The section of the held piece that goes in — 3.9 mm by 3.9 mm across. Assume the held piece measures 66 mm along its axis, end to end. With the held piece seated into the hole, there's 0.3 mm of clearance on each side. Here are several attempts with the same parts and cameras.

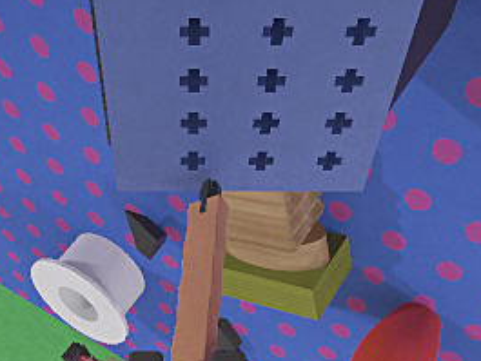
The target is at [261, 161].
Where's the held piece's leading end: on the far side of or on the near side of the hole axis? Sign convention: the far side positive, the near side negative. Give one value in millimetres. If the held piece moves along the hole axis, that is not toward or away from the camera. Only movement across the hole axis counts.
3.2

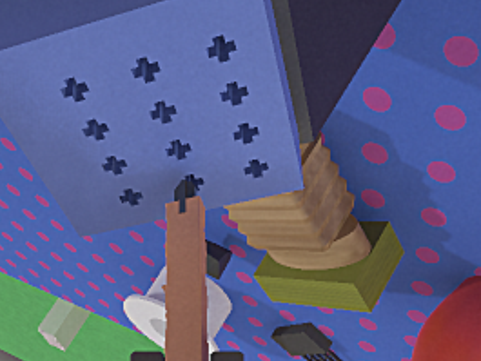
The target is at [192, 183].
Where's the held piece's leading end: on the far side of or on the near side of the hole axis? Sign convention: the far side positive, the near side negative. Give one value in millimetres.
-1.9

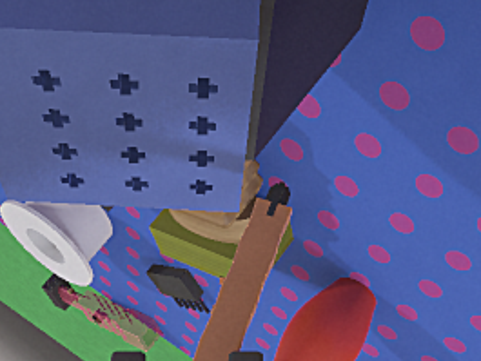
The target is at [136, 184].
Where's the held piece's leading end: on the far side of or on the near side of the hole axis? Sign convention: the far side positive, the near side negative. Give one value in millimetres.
-5.8

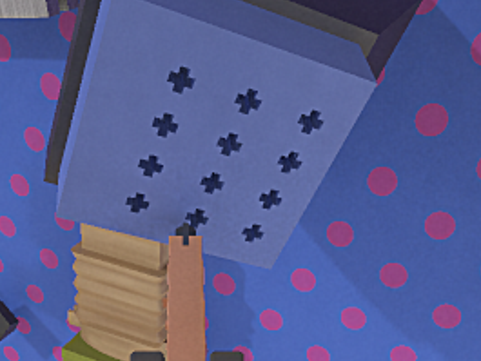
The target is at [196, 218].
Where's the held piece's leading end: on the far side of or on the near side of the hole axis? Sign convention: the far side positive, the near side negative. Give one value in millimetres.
0.3

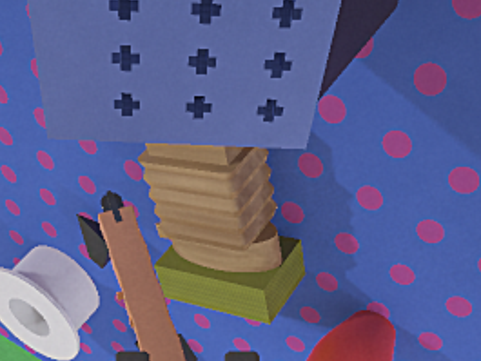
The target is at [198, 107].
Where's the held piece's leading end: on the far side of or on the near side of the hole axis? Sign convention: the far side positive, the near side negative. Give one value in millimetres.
15.8

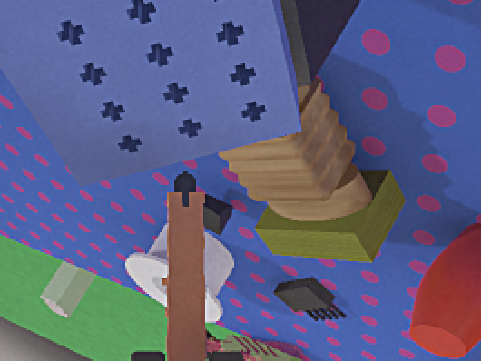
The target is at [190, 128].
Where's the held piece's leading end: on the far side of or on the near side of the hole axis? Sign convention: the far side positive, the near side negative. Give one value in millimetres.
-0.4

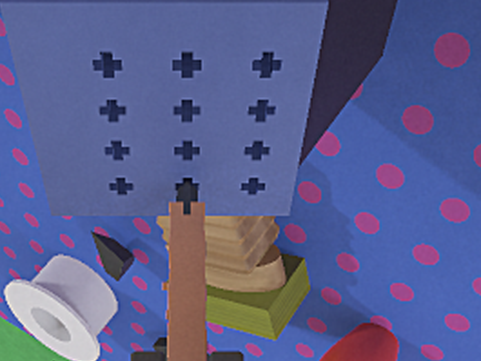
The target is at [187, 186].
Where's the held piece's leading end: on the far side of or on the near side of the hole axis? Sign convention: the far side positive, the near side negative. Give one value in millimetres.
0.0

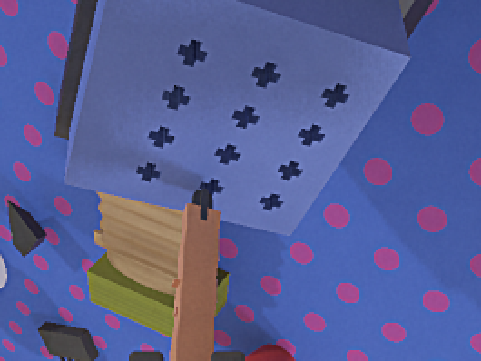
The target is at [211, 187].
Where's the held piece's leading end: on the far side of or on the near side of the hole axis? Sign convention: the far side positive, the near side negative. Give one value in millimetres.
-0.1
